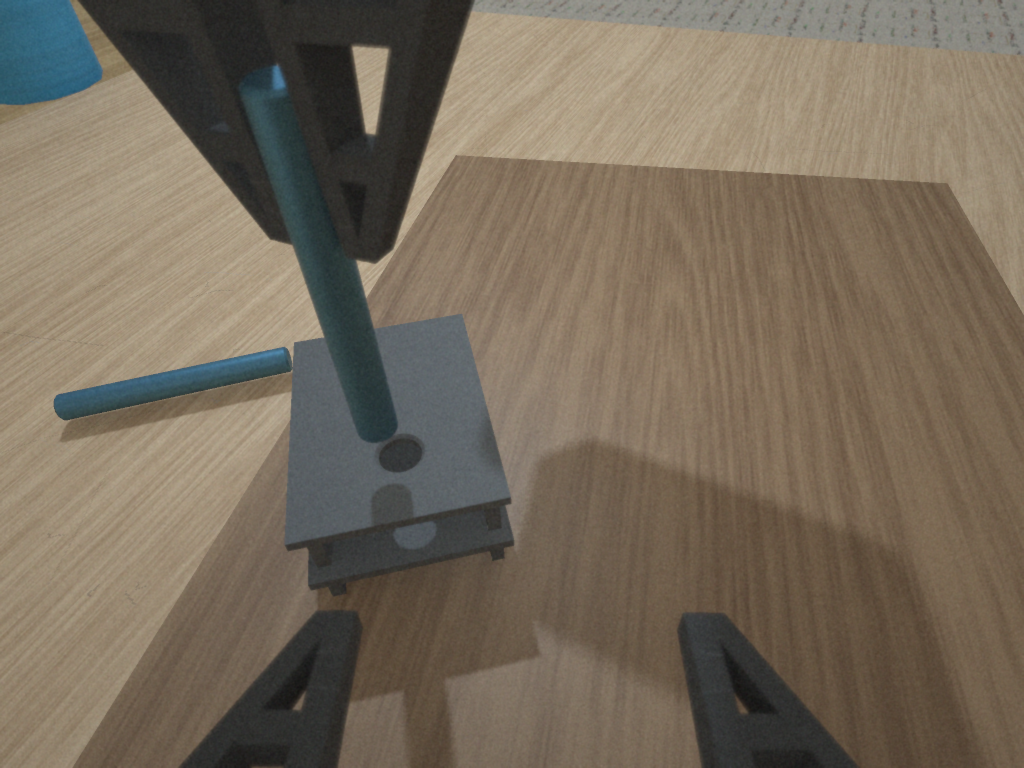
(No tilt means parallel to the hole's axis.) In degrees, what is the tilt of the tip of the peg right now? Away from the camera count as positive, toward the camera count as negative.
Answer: +4°
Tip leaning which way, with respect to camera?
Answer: Away from the camera.
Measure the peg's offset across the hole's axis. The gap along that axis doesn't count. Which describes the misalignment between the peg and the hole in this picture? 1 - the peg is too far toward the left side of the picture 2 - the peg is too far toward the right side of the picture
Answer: 1
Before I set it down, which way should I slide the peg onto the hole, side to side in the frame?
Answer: Right
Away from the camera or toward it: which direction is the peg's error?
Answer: Toward the camera.
